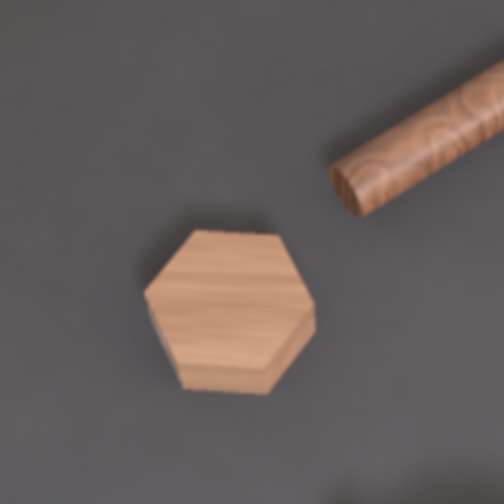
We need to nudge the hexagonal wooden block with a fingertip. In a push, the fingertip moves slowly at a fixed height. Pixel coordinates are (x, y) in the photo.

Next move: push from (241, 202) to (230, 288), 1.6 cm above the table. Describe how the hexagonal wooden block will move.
It slides along with almost no turn.
